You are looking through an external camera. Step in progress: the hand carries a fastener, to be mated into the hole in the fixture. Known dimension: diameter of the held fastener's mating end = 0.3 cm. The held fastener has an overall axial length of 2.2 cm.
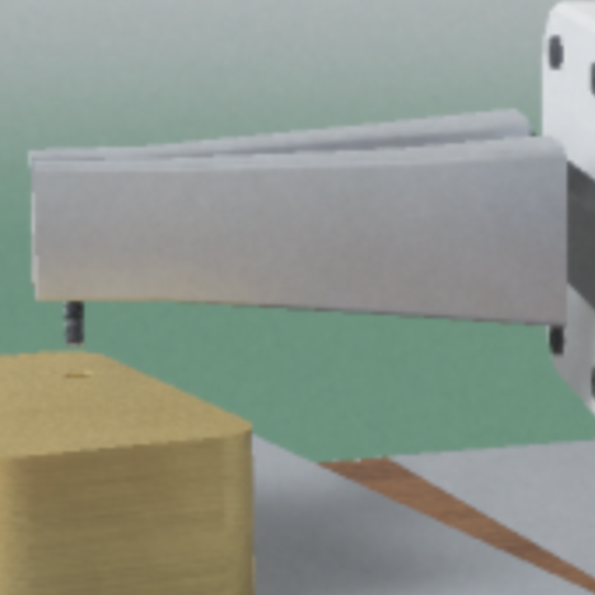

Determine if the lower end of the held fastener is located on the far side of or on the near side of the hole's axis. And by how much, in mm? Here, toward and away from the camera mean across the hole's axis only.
Can't tell exactly from this view: probably between 8.0 mm to the near side and 3.0 mm to the far side. I'd look again from closer, or from another side.
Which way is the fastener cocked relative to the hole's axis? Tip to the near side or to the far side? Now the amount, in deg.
Can't tell exactly from this view: probably between 7.0 degrees to the near side and 31.0 degrees to the far side. A closer look or another angle would help.
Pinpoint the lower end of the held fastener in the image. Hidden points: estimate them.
(74, 344)
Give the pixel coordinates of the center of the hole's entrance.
(79, 375)
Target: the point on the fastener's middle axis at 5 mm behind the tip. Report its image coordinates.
(74, 309)
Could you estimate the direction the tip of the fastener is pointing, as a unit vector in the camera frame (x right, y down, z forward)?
[0.02, 1.00, 0.05]
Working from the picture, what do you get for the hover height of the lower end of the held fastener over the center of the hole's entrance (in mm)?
4.4 mm
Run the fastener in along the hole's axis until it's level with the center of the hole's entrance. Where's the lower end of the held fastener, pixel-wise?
(75, 376)
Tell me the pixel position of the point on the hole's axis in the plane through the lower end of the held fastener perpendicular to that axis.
(79, 344)
